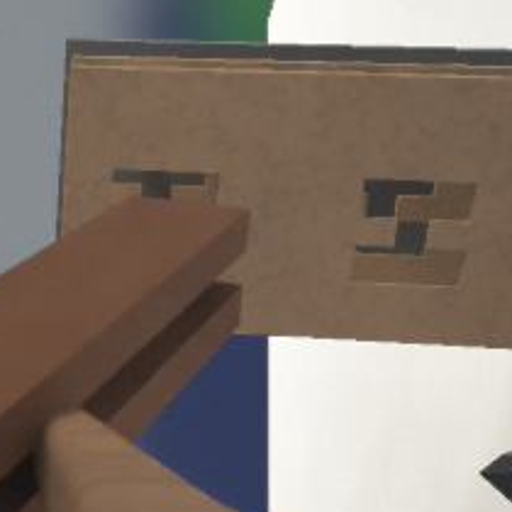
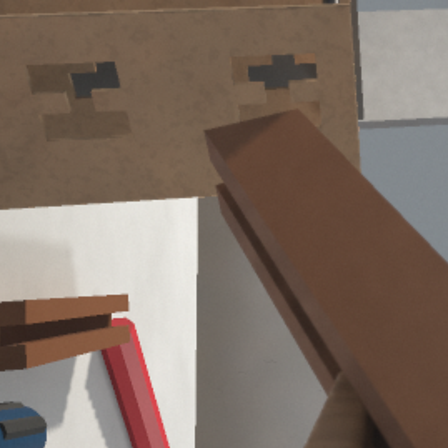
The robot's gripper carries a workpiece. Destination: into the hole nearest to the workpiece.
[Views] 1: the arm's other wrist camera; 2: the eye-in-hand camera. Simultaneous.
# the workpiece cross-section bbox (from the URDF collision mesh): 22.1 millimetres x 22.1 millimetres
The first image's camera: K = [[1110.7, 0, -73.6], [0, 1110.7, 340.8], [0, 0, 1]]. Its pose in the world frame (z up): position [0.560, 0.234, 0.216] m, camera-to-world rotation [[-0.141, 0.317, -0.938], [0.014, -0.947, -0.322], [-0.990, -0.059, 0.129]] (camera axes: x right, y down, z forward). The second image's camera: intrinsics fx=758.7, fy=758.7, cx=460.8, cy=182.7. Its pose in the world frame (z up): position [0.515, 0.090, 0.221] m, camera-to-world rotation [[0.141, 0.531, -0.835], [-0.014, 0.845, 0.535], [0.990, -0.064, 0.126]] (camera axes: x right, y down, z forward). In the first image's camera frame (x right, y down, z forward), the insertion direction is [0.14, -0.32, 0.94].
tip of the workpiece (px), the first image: (185, 259)
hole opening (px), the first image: (162, 223)
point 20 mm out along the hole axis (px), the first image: (168, 245)
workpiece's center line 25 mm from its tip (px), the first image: (138, 298)
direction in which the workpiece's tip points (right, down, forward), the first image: [0.50, -0.32, 0.80]
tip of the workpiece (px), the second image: (259, 161)
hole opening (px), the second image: (277, 93)
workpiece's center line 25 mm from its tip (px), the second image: (295, 208)
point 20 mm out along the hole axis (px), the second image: (272, 127)
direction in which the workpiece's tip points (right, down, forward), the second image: [-0.50, -0.43, 0.75]
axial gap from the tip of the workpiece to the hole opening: 35.2 mm
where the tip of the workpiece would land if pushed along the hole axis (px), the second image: (269, 96)
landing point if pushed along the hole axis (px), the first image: (172, 219)
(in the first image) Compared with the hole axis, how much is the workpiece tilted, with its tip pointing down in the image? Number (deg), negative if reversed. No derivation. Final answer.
-3
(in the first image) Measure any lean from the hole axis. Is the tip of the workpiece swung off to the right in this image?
Yes.
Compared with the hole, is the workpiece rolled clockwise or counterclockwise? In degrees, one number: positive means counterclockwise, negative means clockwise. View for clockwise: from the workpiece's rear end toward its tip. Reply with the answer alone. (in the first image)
1
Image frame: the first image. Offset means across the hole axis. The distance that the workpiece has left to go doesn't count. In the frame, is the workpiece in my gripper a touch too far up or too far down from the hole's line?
up
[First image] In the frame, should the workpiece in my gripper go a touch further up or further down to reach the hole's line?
down
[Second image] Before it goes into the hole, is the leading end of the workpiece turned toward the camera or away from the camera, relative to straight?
away
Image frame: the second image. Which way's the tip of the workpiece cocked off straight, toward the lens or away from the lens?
Away
